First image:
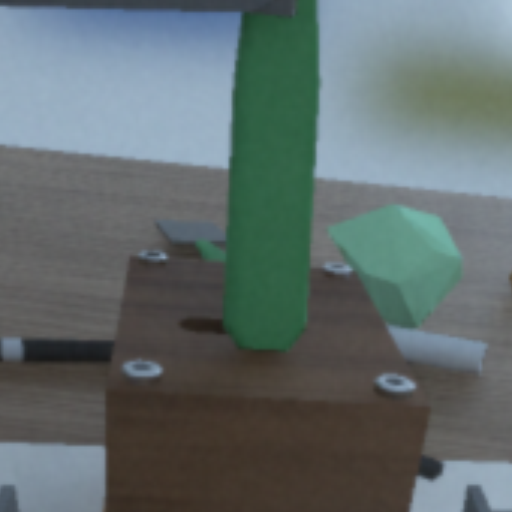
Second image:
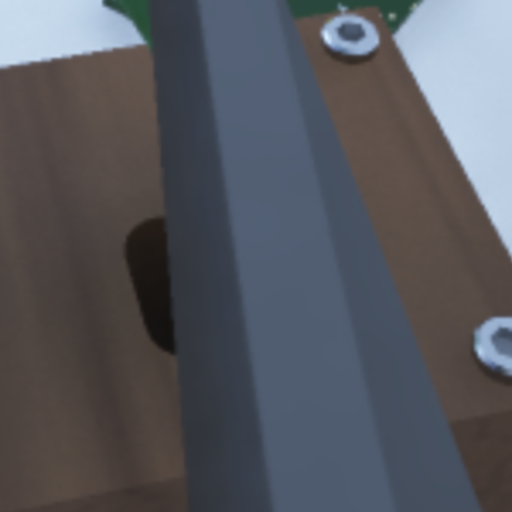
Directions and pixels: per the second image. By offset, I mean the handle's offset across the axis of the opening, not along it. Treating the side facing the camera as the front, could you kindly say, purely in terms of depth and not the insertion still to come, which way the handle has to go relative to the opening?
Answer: Toward the front

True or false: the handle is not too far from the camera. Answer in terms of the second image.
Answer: False

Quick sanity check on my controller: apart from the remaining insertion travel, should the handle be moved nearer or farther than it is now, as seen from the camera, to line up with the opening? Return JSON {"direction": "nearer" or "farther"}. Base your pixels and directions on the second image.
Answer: {"direction": "nearer"}

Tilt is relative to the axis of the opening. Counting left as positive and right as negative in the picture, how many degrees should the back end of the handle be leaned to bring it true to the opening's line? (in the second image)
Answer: -22°

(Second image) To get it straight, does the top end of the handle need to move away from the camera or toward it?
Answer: Away

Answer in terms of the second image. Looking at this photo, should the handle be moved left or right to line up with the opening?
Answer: It should be moved left.

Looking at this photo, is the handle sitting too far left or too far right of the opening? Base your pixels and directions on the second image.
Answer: It's sitting too far right.

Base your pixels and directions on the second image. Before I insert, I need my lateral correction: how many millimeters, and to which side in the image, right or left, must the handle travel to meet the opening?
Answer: 11.2 mm, left
